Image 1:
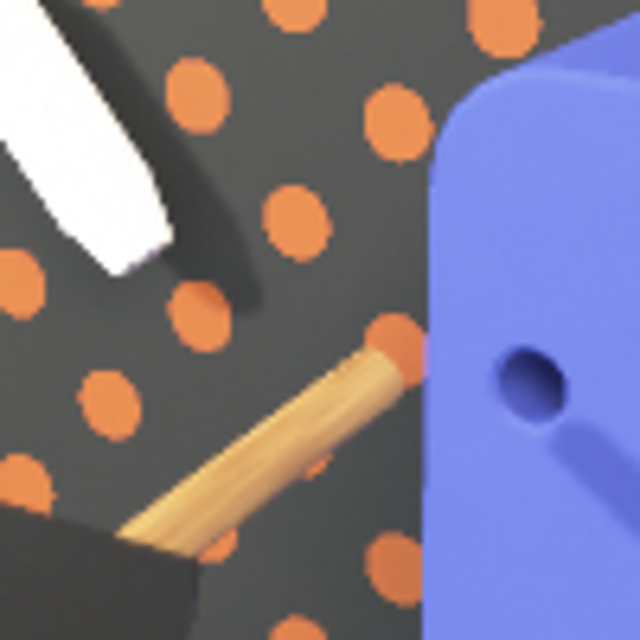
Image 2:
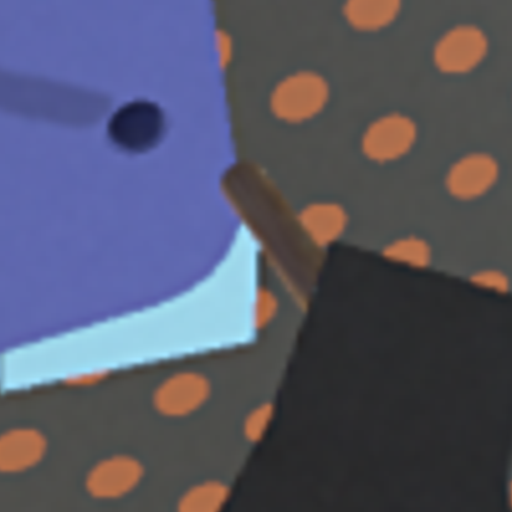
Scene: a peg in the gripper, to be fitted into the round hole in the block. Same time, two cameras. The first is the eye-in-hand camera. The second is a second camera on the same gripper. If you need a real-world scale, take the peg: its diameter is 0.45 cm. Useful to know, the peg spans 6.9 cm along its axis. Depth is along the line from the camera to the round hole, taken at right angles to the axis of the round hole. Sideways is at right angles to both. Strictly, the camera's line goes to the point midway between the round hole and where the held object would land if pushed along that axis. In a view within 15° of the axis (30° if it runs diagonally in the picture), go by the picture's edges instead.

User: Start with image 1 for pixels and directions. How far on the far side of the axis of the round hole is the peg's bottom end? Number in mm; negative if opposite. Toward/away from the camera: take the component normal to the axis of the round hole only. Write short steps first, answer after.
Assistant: Image 1: leading end at (377, 376), round hole at (529, 389)
Image 2: leading end at (241, 180), round hole at (137, 127)
Let g be the gap along the axis, d the offset away from image 1's camera, and s the offset downward in image 1
s ≈ -6.7 mm
In image 1 it looks 8.6 mm out along the axis: 0.54 g + 0.84 d + 0.02 s = 8.6
In image 2 it looks 8.7 mm out along the axis: 0.62 g - 0.37 d - 0.69 s = 8.7
Solving: g = 9.2 mm, d = 4.5 mm
Answer: 4.5

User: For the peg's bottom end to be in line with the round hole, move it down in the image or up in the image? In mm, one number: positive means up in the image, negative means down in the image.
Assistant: -6.7

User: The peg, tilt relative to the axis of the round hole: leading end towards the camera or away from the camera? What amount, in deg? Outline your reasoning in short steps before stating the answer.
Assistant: Leading end at (377, 376)
20 mm back along its center line: (212, 503)
If it were straight, that would be at (226, 466)
The difference has a component of 34.1 px away from the camera
At about 11.88 px/mm, that's 34.1 / 11.88 = 2.9 mm
Its rear end leans asin(2.9 / 20) = 8° that way, so its leading end points towards the camera
Answer: Towards, 8°
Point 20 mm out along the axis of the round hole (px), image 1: (395, 478)
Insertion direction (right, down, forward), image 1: [0.46, -0.21, 0.86]
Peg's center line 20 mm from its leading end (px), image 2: (312, 278)
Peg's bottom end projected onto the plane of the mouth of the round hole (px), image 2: (215, 126)
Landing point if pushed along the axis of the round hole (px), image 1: (440, 339)

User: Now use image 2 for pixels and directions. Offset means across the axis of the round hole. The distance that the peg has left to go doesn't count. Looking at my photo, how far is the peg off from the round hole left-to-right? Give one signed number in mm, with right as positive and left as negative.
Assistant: +6.9 mm

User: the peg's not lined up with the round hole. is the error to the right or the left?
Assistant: to the right
